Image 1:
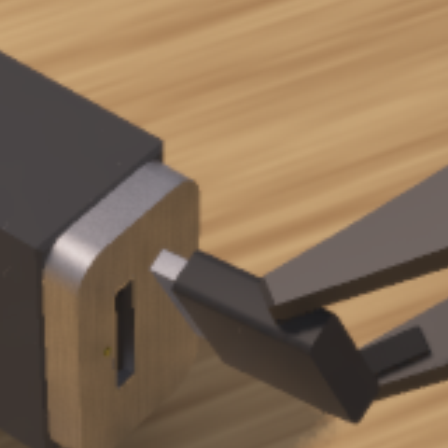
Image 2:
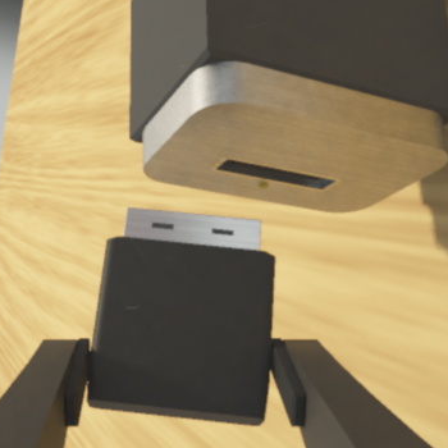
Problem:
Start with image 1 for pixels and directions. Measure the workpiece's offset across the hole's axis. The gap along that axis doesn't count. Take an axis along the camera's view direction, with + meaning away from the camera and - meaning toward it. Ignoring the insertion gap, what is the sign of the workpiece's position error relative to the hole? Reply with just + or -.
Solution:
-
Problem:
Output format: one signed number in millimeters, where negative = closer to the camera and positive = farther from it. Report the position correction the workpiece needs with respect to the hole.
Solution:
16.0
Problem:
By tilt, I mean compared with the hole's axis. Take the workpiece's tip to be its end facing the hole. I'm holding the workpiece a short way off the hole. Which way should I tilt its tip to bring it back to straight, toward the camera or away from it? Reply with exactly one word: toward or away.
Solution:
toward
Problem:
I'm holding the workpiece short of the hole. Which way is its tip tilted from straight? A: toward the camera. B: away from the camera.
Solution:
B
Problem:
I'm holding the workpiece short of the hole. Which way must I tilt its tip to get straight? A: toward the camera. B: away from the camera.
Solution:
A
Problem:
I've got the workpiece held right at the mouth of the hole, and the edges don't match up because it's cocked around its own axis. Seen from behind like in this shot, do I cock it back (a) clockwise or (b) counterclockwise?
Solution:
a
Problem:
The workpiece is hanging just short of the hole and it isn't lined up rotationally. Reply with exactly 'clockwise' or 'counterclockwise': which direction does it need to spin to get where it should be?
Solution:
clockwise
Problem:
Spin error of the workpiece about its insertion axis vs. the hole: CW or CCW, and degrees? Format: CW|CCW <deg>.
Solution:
CCW 23
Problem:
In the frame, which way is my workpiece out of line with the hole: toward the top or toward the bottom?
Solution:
top
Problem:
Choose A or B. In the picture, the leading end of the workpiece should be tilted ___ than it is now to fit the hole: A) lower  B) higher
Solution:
B
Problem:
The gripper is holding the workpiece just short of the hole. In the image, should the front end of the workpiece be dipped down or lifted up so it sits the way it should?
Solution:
up
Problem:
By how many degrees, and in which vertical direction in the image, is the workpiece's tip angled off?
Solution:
4° down
